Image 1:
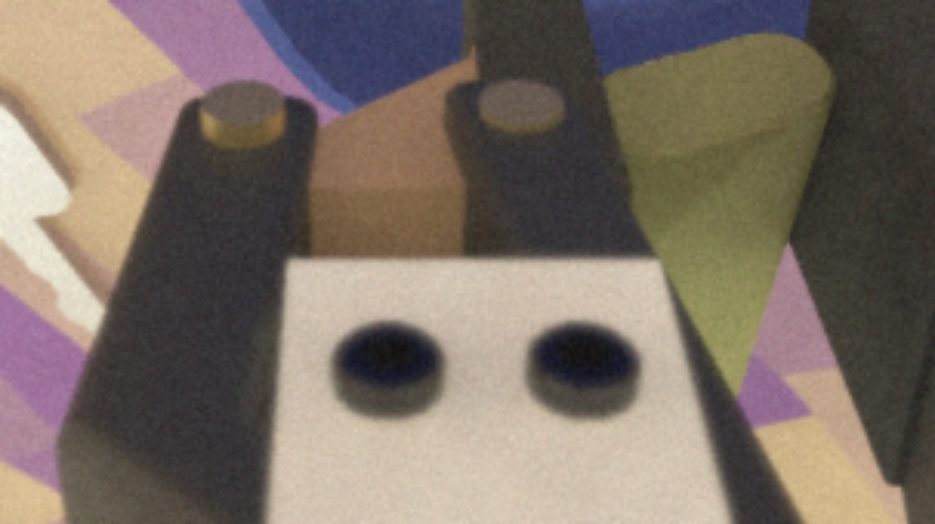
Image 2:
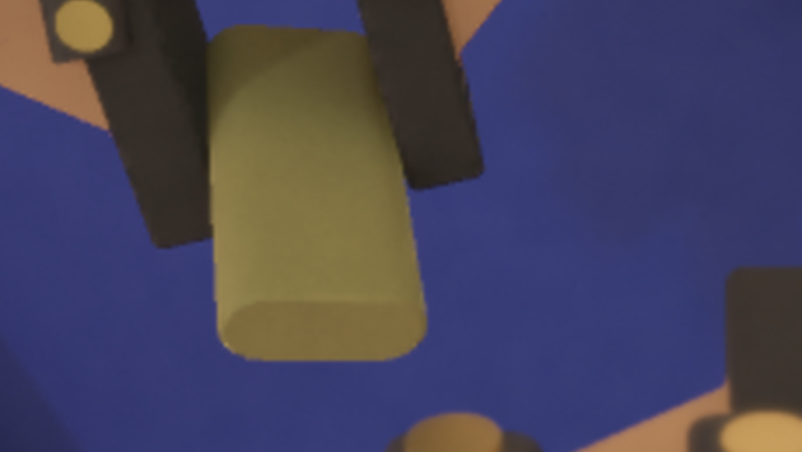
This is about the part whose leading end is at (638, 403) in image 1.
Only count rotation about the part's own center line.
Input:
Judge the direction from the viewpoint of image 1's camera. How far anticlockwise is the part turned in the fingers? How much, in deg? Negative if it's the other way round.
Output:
20
